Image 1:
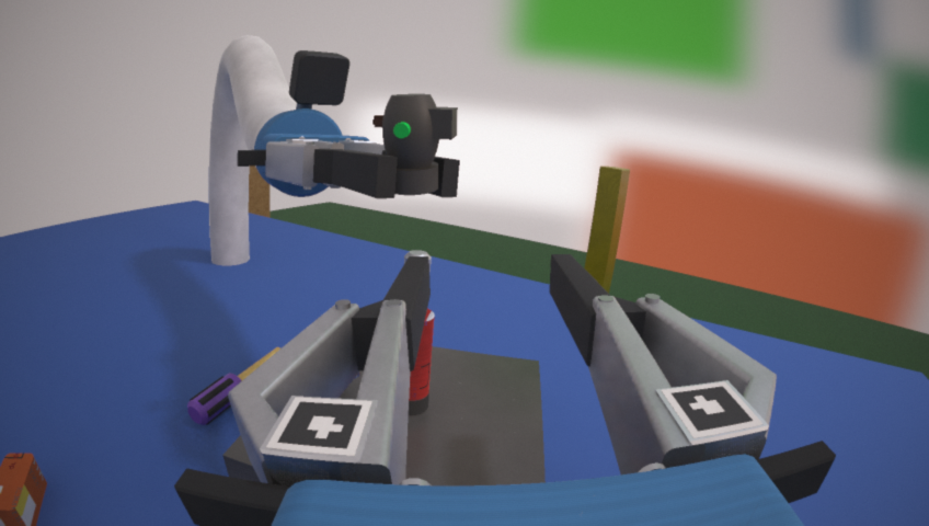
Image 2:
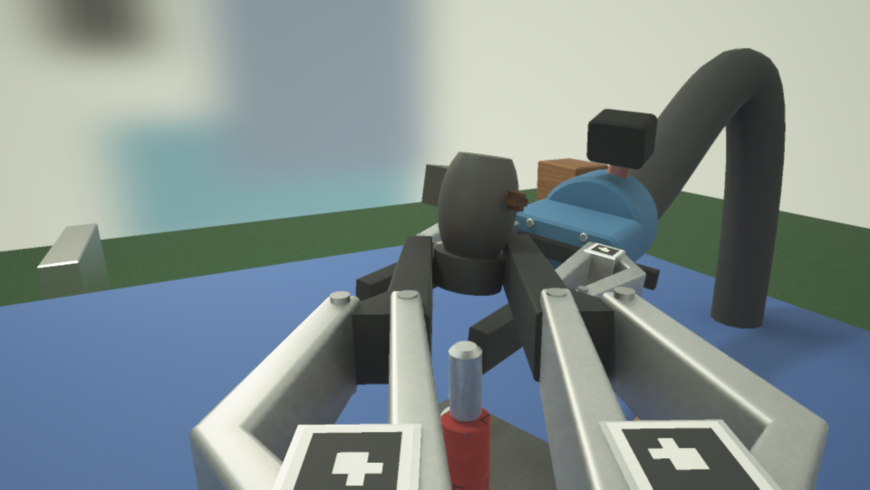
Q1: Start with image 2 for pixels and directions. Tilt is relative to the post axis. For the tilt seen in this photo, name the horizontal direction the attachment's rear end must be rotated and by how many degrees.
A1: Left, 8°
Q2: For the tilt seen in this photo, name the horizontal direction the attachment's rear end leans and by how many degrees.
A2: Right, 8°
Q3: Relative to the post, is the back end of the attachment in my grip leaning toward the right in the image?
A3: Yes
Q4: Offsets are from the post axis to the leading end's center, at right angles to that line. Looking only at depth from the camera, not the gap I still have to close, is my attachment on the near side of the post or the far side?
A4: It's on the near side.
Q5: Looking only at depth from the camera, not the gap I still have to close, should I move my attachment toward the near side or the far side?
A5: Toward the far side.
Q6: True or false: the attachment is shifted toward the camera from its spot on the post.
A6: True
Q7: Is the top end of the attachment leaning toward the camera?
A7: No
